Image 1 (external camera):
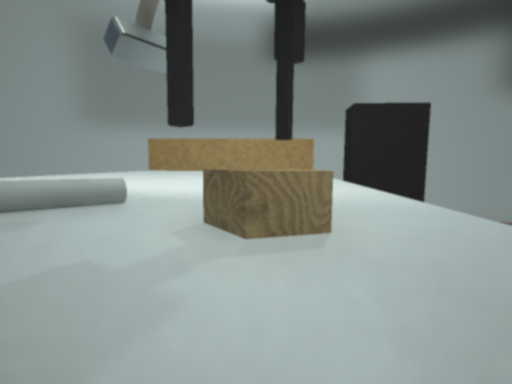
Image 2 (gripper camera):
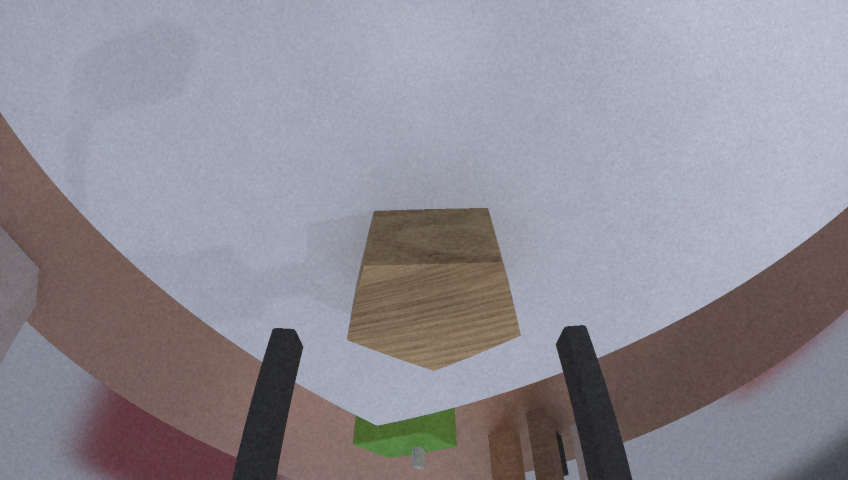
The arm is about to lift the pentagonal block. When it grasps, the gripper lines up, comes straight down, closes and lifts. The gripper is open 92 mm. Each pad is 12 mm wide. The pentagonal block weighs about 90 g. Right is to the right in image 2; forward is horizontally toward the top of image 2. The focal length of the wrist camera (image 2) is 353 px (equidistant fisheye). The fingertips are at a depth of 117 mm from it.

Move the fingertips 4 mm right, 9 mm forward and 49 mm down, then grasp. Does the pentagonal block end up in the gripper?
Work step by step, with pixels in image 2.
Open fingertips: [331, 233] and [542, 232]
Their height above the table: 9 mm
Way in: clear.
The fingers overlap it by 25 mm from their tips.
Width at the pads: 56 mm
Once gripped, the pads press on it about 20° from head-on.
Weight: about 90 g
Center of mass: [432, 292], 31 mm horizontally from the middle of where it's gripped
The pads can hold that.
Answer: Yes

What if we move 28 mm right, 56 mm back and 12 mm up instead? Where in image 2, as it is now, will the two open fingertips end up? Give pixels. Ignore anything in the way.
[389, 428] and [582, 415]

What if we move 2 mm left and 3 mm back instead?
[296, 342] and [549, 340]

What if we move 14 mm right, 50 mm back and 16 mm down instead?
[362, 370] and [548, 365]

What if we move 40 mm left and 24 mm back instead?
[231, 361] and [445, 373]

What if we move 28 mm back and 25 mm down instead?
[327, 327] and [528, 325]

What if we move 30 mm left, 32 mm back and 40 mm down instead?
[279, 306] and [461, 309]

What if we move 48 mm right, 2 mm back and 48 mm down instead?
[432, 252] and [617, 250]

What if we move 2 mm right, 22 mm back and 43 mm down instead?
[336, 291] and [528, 290]
